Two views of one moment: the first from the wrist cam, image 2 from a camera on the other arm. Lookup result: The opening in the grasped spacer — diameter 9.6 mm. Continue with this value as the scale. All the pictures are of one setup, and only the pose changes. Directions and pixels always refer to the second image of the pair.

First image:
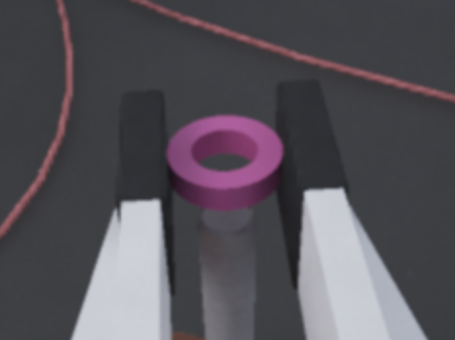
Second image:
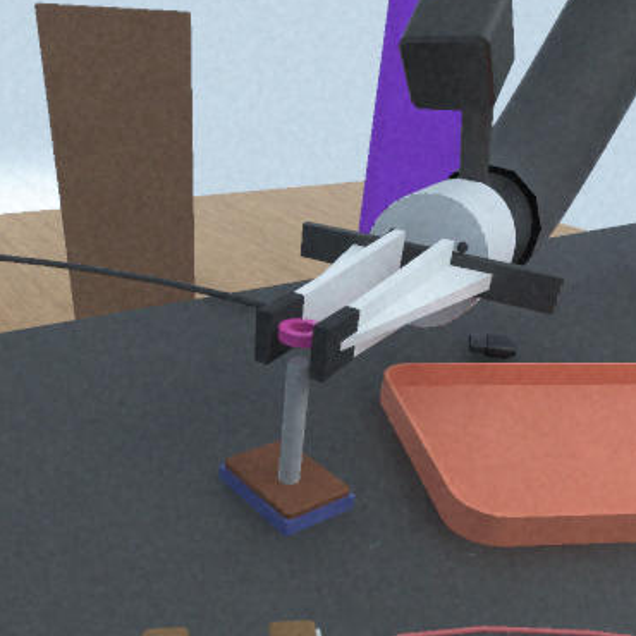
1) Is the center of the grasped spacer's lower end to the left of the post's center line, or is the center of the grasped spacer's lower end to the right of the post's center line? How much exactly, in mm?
0 mm

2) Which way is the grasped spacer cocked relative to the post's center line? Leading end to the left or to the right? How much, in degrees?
0 deg

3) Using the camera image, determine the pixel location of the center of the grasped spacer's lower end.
(301, 339)

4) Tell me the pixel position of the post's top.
(299, 360)

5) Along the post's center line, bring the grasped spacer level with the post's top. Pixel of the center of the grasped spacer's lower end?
(299, 360)

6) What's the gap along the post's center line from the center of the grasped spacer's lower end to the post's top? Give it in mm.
8 mm

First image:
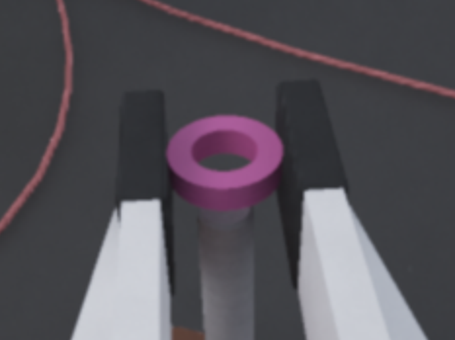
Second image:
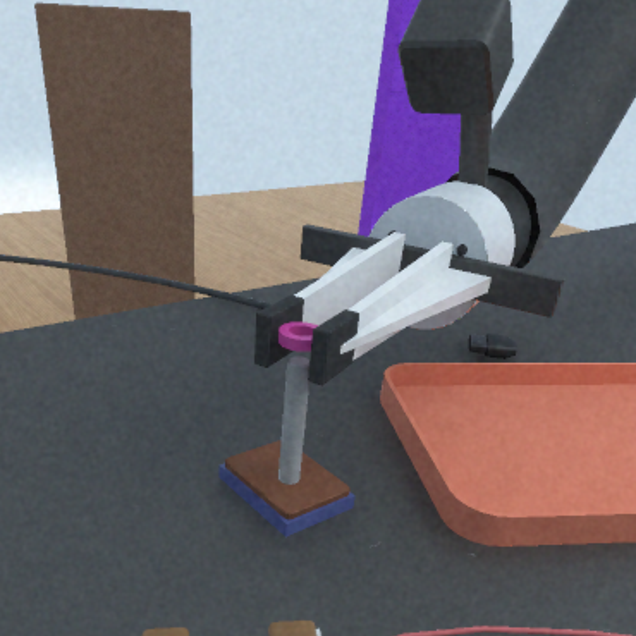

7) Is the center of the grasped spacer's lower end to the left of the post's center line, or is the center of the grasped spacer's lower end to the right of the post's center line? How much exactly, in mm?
0 mm

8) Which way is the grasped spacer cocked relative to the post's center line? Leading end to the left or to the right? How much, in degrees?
0 deg

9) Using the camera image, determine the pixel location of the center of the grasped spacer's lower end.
(301, 342)

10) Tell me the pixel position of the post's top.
(299, 360)

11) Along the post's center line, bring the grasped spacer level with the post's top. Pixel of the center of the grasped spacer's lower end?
(299, 360)

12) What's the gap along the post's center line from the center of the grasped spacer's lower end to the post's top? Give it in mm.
7 mm

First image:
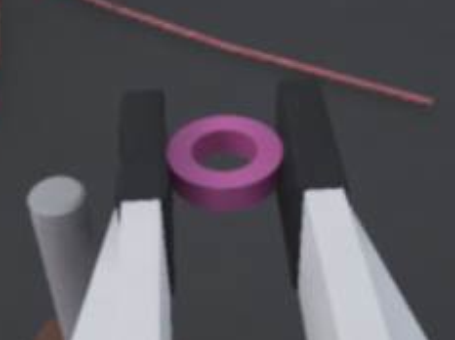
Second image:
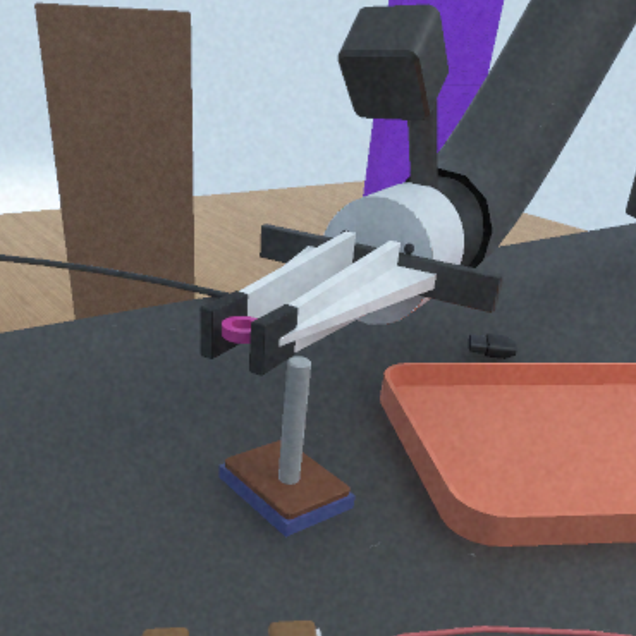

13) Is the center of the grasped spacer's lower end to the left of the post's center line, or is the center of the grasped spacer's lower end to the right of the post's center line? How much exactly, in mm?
left, 21 mm

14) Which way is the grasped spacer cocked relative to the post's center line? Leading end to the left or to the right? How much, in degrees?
0 deg

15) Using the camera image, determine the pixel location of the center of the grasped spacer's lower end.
(243, 335)

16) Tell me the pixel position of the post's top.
(299, 360)

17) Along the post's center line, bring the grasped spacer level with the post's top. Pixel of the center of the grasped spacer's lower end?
(243, 341)

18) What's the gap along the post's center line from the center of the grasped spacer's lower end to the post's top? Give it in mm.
3 mm

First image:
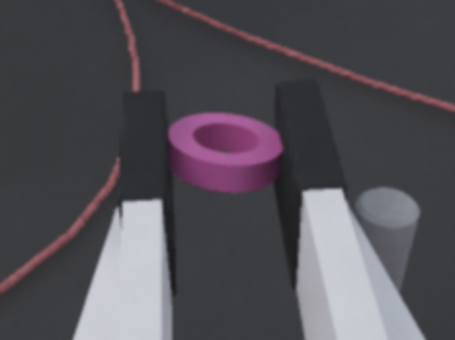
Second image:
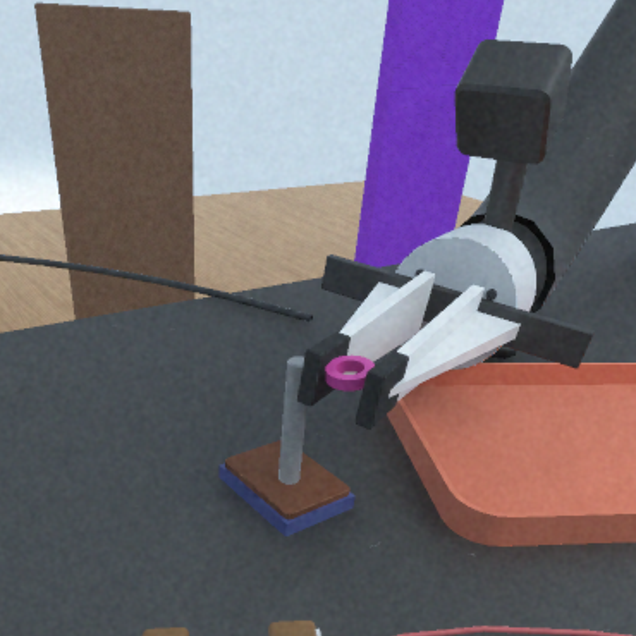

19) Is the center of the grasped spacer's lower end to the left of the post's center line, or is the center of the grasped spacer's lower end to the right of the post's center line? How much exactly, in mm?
right, 18 mm

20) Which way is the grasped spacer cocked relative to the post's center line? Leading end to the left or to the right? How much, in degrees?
right, 7 deg

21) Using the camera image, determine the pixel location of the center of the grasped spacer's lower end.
(350, 378)

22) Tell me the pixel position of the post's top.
(299, 360)

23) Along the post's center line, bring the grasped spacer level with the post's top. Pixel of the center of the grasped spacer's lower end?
(349, 384)

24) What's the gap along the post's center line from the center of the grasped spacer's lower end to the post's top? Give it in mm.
2 mm
